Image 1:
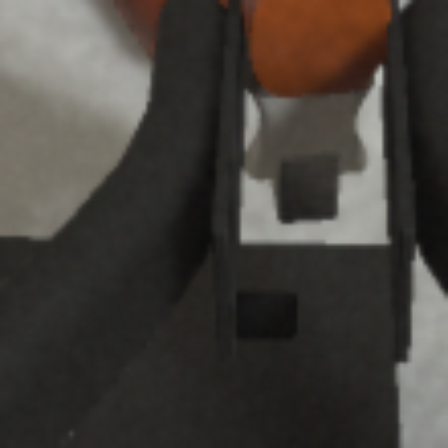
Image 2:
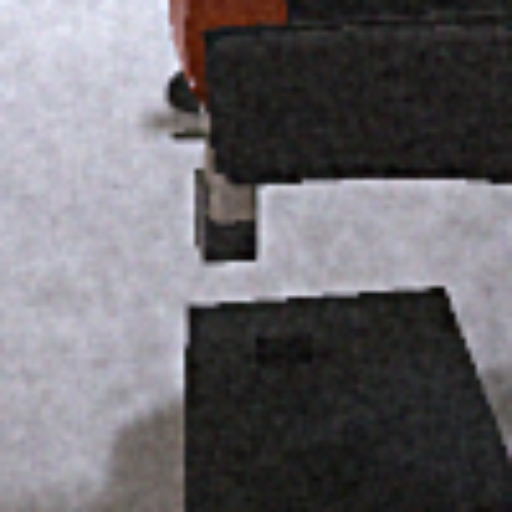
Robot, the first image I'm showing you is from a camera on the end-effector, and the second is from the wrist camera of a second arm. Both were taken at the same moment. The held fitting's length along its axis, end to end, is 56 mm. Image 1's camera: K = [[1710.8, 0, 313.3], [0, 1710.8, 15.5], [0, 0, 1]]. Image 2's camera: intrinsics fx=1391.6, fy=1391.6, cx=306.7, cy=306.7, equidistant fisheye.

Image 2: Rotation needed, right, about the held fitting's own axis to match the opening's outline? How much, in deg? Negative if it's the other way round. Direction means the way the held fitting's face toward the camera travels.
-8
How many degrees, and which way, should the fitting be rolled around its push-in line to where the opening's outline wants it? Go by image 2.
8° clockwise.
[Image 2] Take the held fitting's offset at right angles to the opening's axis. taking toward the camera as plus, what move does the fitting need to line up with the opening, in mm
+4.4 mm
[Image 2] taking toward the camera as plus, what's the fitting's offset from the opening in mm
-4.4 mm
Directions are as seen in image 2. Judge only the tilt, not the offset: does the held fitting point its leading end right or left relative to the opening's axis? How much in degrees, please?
left, 4 degrees
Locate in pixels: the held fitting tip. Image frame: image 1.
(304, 201)
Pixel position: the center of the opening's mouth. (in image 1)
(262, 314)
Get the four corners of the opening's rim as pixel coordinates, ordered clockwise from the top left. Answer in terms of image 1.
(230, 290), (297, 291), (296, 340), (227, 339)
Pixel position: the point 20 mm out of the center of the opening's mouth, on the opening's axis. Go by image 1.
(264, 185)
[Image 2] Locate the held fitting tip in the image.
(226, 251)
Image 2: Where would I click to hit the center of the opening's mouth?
(287, 349)
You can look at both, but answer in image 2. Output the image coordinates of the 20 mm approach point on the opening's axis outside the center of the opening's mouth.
(278, 199)
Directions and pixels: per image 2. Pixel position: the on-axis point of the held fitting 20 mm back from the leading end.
(225, 95)
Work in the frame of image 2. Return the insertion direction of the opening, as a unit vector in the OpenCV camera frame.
[0.05, 0.90, 0.43]
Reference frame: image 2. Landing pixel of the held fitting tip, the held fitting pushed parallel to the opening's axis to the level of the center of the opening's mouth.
(233, 337)
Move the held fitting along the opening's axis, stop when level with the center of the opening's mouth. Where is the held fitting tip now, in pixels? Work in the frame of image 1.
(301, 275)
